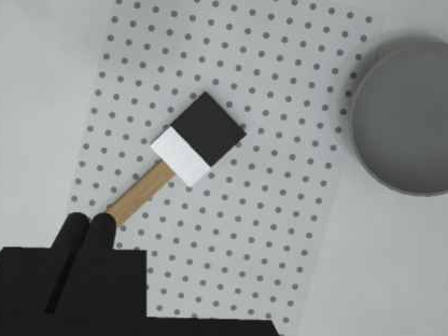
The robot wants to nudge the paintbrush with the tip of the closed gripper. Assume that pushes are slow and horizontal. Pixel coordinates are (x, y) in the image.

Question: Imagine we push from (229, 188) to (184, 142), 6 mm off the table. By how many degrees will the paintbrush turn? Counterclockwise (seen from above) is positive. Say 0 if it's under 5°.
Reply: 19
